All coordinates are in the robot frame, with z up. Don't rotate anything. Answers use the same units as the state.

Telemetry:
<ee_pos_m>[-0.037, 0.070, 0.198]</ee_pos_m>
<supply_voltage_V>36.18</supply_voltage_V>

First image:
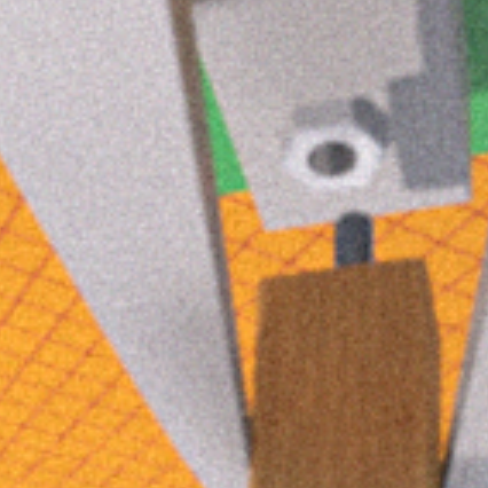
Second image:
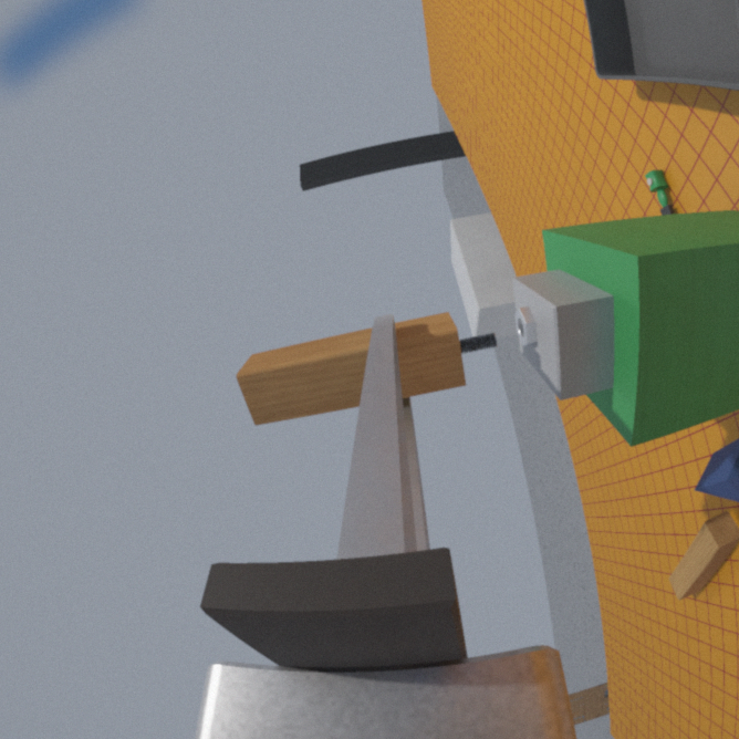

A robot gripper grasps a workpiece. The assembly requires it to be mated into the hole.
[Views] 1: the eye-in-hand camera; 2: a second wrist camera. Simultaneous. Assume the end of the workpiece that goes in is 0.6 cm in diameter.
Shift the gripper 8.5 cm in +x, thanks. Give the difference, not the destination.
[0.085, 0.000, 0.000]
